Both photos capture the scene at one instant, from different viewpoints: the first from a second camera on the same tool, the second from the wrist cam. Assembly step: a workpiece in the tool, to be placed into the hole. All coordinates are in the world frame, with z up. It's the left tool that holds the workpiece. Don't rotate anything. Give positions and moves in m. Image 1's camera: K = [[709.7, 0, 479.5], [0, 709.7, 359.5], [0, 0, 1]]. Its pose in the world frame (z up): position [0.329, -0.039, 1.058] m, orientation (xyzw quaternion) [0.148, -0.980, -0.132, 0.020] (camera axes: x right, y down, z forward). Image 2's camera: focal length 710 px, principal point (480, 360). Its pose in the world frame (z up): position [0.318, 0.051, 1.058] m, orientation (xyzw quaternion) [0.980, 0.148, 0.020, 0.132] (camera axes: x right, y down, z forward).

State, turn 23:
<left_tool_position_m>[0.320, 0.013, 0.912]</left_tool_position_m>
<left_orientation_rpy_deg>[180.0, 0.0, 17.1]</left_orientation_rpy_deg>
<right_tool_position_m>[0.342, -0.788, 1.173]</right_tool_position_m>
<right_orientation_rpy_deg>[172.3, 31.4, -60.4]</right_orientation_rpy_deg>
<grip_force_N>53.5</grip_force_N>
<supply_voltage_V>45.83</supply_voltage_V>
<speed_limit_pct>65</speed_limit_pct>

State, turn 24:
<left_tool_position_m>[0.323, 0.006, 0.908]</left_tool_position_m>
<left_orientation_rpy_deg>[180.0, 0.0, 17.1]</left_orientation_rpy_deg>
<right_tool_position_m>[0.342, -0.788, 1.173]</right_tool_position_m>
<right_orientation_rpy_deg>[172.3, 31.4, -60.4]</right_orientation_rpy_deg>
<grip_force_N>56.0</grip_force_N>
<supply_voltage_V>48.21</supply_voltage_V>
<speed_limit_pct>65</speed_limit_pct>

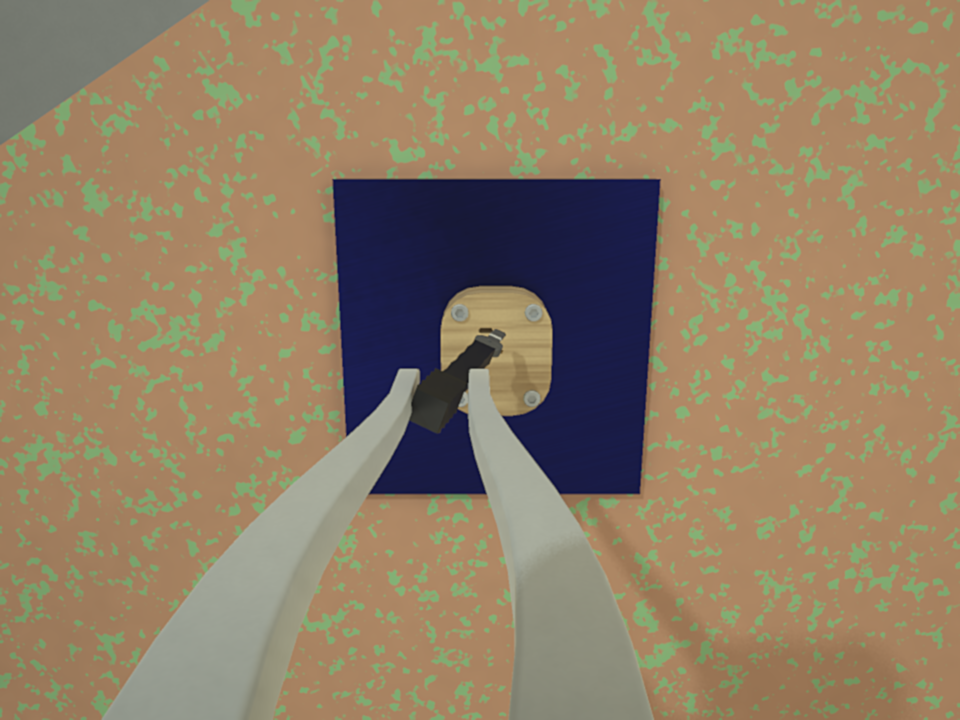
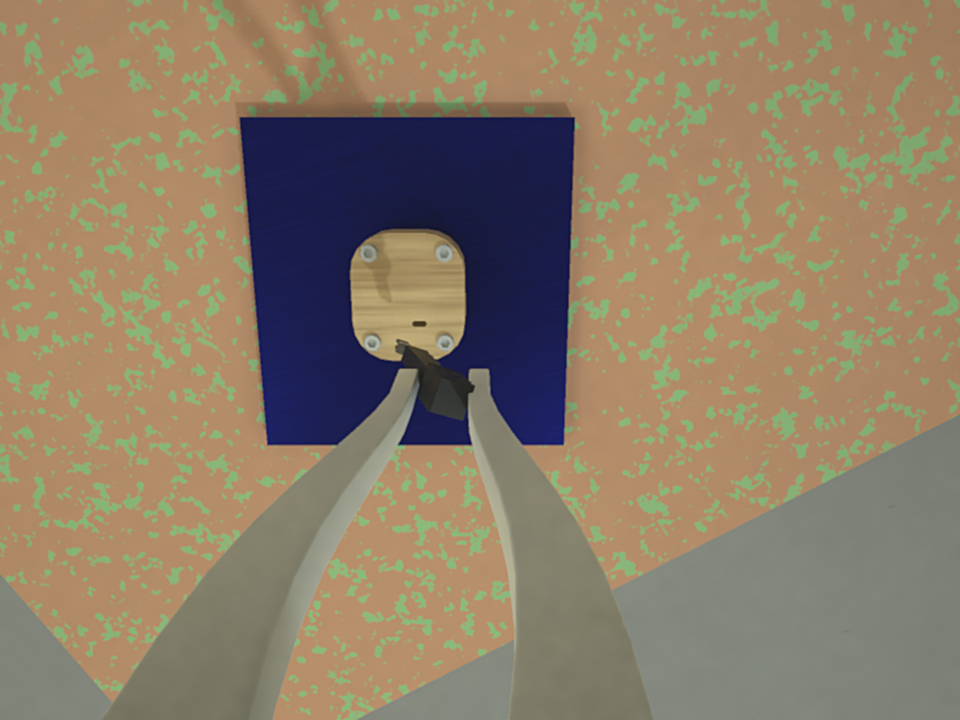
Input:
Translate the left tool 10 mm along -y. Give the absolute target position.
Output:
[0.323, -0.004, 0.908]

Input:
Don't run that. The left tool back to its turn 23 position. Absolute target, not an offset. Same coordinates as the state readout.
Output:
[0.320, 0.013, 0.912]
